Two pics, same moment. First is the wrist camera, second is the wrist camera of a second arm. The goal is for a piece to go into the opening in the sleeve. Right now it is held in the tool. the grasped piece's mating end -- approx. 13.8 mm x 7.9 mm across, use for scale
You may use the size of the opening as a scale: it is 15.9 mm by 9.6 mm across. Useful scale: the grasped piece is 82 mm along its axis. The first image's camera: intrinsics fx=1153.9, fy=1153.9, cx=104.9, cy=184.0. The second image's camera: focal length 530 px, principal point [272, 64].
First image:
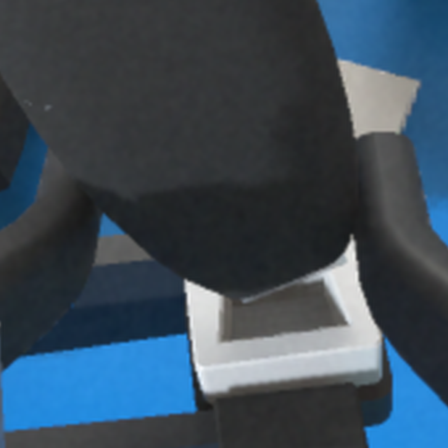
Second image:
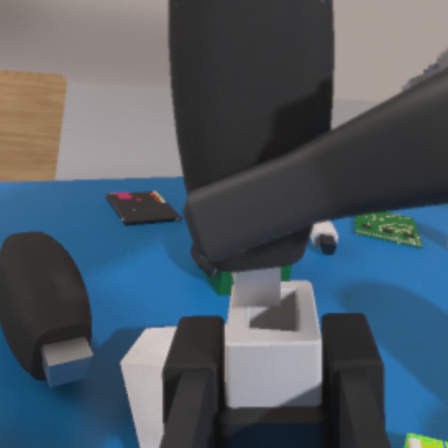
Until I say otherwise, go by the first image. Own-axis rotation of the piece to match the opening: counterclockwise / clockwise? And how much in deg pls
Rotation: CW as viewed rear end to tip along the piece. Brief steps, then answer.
Across its tip, its midline runs from [239, 277] to [335, 239]
Matched to the opening, that would run from [237, 270] to [337, 246]
So it's rolled about 9° counterclockwise
=> 9 degrees clockwise
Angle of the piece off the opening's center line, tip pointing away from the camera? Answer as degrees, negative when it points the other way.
0
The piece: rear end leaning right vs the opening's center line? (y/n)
no
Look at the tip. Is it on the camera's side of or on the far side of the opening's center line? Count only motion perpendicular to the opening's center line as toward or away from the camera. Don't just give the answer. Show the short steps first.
The first image: tip at [286, 259], opening at [278, 297]
The second image: tip at [254, 287], opening at [272, 308]
Let g be the gap along the axis, d the offset away from the first image's camera, and s the offset to the right in the first image
s ≈ 1.6 mm
In the first image it looks 4.7 mm out along the axis: 0.46 g + 0.89 d - 0.01 s = 4.7
In the second image it looks 3.8 mm out along the axis: 0.89 g + 0.02 d + 0.46 s = 3.8
Solving: g = 3.4 mm, d = 3.6 mm
=> far side
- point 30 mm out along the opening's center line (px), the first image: [261, 166]
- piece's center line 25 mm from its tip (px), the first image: [230, 154]
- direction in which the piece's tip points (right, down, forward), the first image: [0.37, 0.51, 0.78]
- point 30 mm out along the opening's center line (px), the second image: [270, 153]
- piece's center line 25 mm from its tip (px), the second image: [251, 168]
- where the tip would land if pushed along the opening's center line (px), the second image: [254, 304]
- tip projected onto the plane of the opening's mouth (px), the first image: [288, 272]
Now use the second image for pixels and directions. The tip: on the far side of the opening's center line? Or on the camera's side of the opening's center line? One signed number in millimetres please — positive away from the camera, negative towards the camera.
1.8
